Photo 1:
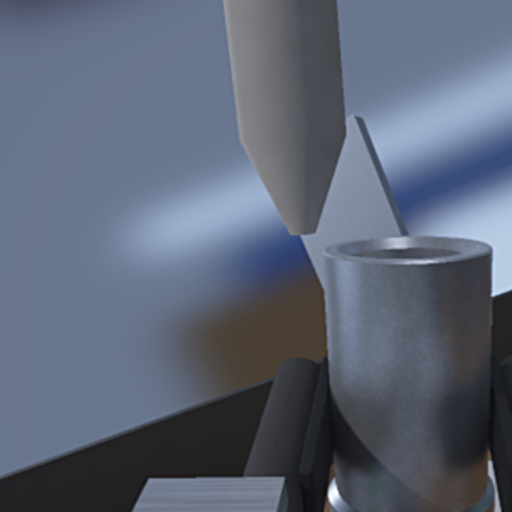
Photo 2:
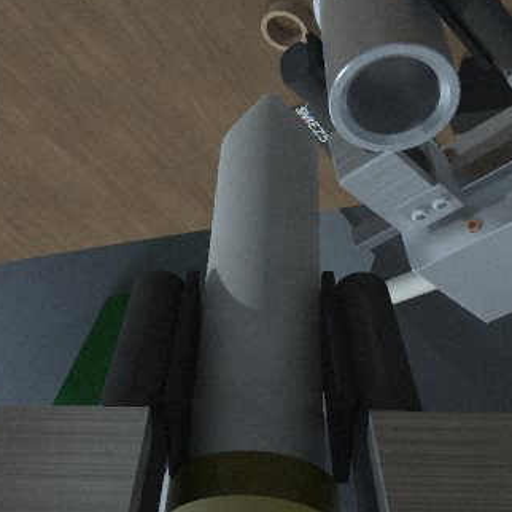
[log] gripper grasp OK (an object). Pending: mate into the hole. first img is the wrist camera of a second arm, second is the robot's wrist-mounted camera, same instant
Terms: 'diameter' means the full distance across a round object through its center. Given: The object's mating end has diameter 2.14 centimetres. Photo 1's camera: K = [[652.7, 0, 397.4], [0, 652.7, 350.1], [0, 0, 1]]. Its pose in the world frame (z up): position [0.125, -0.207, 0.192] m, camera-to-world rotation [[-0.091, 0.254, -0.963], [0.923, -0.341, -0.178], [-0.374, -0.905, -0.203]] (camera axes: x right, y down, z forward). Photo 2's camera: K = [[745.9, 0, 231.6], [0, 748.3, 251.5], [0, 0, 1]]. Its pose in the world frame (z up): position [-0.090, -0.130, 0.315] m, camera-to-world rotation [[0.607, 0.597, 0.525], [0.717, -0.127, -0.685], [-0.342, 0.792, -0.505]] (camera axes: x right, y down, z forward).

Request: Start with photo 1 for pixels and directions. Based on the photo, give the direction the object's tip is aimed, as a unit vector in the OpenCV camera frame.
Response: [0.05, 0.96, 0.29]

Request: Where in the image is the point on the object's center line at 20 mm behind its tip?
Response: (293, 133)

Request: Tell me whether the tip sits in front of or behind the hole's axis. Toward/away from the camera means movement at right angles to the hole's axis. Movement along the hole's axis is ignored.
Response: behind

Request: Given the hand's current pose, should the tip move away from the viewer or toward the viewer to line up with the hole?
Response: toward

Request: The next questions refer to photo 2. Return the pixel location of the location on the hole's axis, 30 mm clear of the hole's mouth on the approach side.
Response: (411, 185)

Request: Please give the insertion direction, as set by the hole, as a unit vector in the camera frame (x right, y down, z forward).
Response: [0.03, -0.72, 0.69]

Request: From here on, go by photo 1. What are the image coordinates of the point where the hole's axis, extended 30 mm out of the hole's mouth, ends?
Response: (404, 68)

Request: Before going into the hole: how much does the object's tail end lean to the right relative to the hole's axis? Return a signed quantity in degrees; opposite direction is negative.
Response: -2

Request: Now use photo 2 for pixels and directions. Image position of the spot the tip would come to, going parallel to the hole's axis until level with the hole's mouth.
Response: (271, 101)

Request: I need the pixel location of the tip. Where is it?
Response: (271, 102)

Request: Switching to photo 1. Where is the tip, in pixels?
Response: (303, 233)

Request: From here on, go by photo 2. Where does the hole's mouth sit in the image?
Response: (394, 101)

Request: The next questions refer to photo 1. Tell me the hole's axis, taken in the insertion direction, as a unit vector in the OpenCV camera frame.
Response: [0.02, 0.95, 0.30]

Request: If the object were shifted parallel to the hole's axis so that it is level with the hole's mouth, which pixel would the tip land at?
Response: (303, 235)

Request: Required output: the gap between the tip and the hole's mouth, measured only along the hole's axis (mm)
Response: 0 mm

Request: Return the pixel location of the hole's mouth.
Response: (407, 247)

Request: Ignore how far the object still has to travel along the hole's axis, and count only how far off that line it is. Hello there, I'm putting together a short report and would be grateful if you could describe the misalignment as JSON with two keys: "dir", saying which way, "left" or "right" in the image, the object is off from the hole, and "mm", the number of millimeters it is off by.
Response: {"dir": "left", "mm": 20}

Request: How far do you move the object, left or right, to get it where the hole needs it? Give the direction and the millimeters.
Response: 20 mm right

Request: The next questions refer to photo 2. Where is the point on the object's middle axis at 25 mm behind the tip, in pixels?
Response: (268, 171)

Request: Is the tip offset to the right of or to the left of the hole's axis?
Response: left
